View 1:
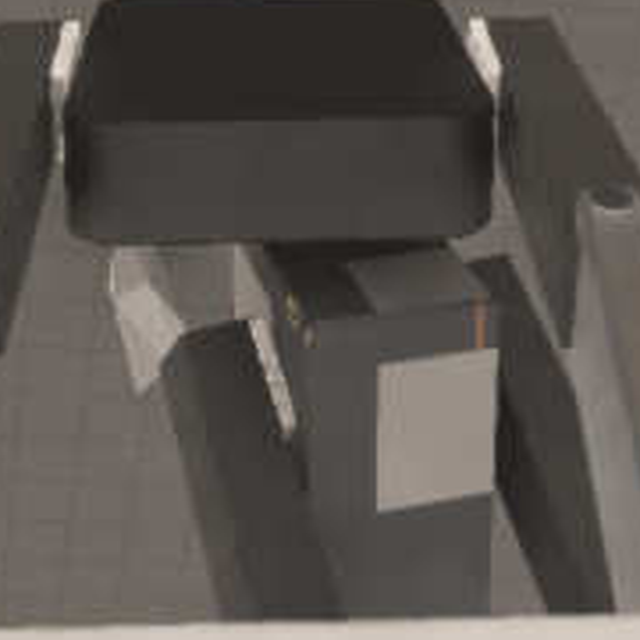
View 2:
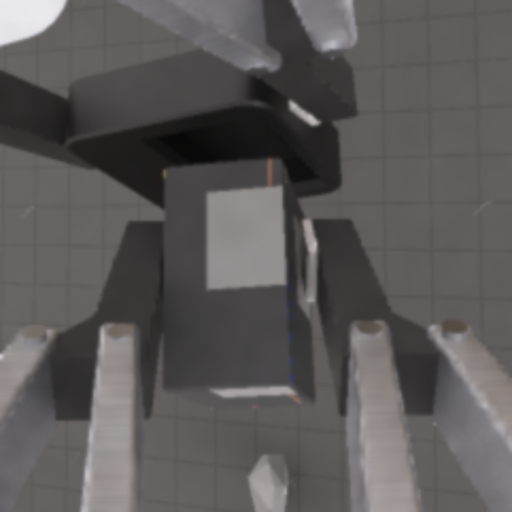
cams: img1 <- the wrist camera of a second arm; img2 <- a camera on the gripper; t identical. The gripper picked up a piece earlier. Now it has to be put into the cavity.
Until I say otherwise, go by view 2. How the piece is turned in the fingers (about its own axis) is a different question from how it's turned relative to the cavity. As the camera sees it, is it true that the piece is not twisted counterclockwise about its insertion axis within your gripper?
No

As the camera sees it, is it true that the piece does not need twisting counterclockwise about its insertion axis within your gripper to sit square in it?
Yes

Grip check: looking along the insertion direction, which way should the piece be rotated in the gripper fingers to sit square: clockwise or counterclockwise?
Clockwise

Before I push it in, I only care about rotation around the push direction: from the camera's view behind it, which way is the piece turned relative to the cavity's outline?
Clockwise

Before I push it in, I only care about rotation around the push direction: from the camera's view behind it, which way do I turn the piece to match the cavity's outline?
Counterclockwise

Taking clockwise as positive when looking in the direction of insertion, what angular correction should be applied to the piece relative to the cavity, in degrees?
-13°

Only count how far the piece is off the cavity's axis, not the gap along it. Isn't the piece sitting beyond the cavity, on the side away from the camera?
No

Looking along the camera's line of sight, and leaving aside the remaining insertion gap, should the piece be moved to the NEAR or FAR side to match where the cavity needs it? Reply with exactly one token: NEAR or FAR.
FAR

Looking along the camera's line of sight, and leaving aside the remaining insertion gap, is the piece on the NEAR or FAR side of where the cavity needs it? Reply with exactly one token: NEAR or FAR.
NEAR
